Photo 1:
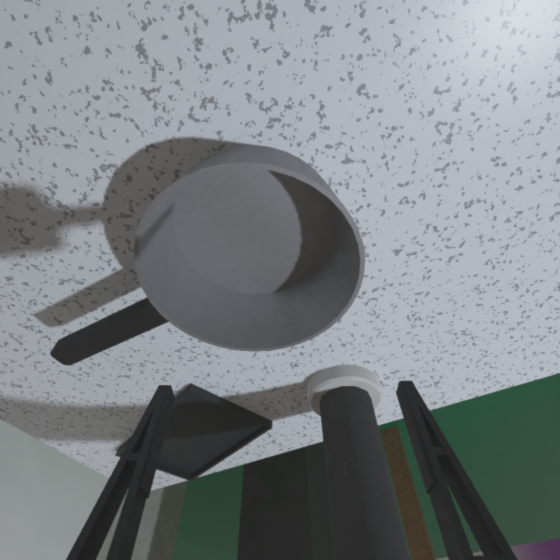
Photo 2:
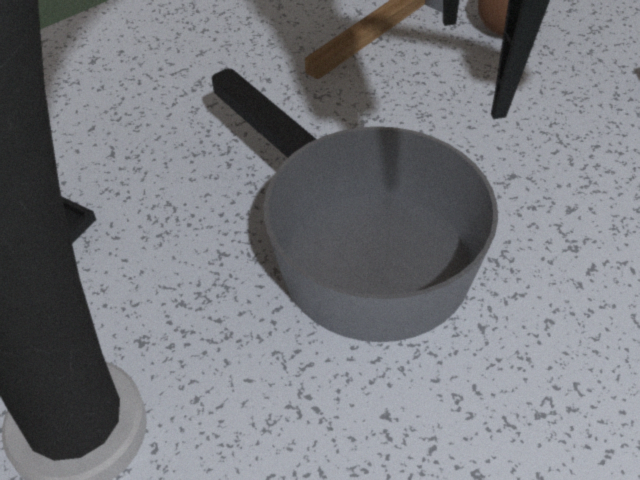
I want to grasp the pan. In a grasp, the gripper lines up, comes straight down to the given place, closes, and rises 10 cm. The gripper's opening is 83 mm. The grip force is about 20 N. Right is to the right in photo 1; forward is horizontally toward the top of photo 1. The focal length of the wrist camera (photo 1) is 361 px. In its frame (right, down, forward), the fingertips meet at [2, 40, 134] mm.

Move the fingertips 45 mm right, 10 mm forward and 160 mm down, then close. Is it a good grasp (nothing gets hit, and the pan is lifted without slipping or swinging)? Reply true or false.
false
